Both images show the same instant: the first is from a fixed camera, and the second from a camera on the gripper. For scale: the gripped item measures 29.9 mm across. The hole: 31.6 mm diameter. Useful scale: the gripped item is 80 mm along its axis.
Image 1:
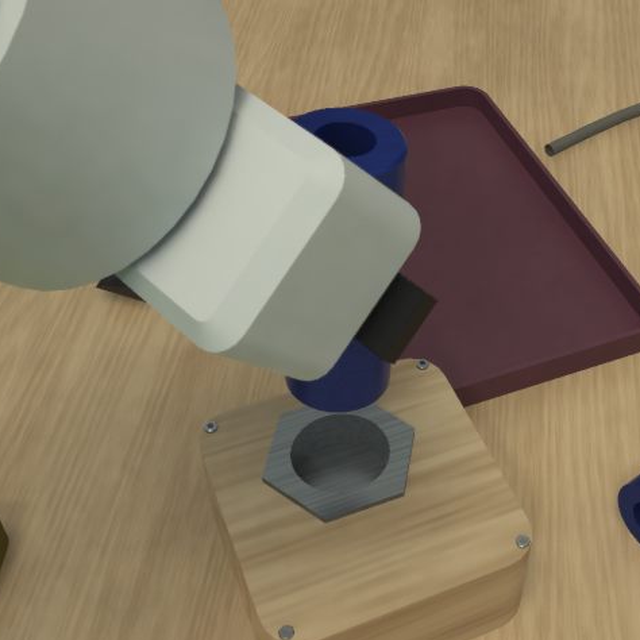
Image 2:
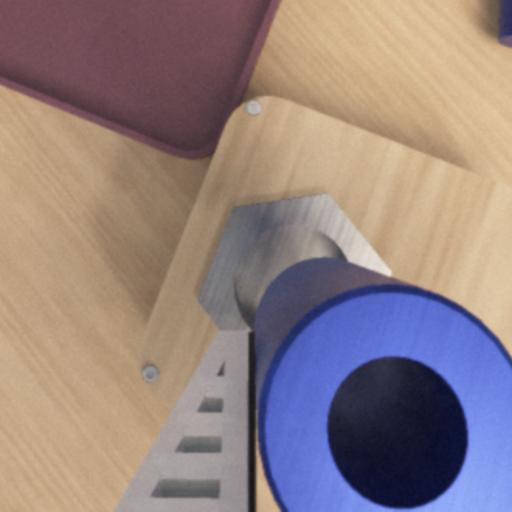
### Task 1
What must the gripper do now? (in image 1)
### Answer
Tilt the gripped item's tail end 3° left and 2° towards the camera, pivoting on its tip. Move the gripped item 5.2 mm away from the camera. Then slide it straight in.
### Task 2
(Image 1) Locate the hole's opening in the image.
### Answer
(340, 451)
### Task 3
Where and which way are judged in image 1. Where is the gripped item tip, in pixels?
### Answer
(338, 374)
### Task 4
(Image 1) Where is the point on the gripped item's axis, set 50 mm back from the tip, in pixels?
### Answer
(342, 238)
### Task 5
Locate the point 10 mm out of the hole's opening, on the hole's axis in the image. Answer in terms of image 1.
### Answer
(339, 432)
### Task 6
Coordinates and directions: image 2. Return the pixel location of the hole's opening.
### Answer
(294, 286)
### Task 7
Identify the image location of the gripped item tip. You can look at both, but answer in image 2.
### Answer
(326, 332)
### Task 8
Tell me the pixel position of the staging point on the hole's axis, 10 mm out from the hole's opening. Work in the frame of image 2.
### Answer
(296, 292)
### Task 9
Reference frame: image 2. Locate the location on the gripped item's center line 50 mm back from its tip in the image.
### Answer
(359, 378)
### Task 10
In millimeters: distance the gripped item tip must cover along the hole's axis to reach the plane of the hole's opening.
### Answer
43.4 mm
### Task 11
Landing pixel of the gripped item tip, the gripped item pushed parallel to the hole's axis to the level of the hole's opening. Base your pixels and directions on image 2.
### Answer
(310, 298)
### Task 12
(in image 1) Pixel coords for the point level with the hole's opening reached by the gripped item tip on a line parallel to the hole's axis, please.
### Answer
(342, 464)
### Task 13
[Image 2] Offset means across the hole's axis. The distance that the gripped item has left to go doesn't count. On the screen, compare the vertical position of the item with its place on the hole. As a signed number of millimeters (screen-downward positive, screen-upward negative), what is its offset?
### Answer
+3.0 mm
